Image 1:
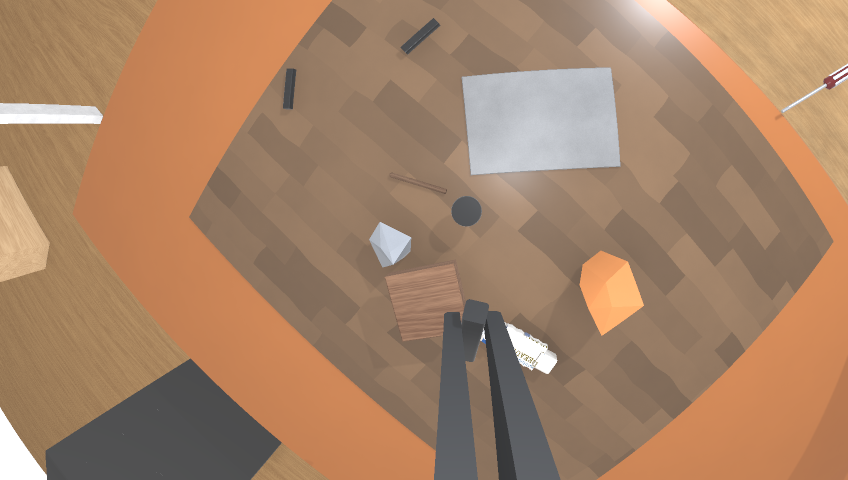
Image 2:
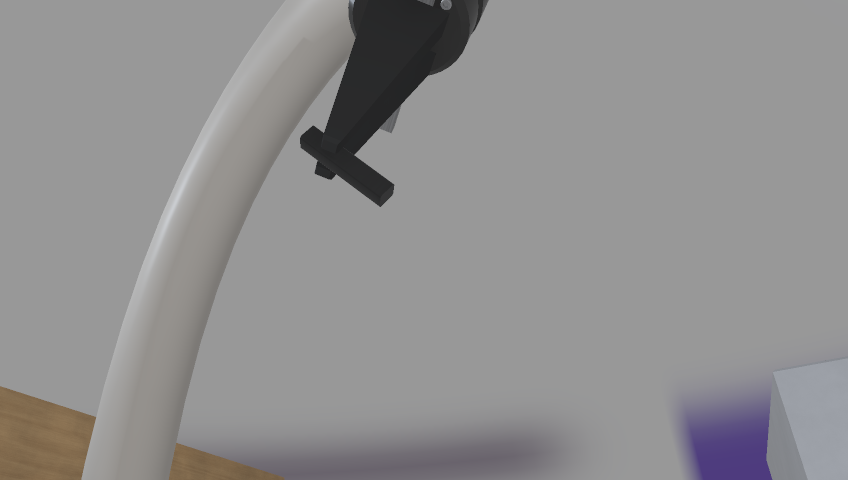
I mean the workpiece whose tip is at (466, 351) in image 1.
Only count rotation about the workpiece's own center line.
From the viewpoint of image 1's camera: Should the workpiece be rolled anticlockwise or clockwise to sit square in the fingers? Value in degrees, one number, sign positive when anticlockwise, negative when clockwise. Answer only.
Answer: 16.0
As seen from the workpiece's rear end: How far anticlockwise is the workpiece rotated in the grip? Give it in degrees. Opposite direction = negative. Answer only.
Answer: -16.0
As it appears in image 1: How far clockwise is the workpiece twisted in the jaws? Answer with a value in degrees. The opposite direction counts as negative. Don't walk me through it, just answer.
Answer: 16.0
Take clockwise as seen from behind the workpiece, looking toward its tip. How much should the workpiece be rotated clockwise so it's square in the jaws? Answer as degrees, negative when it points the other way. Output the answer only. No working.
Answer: -16.0
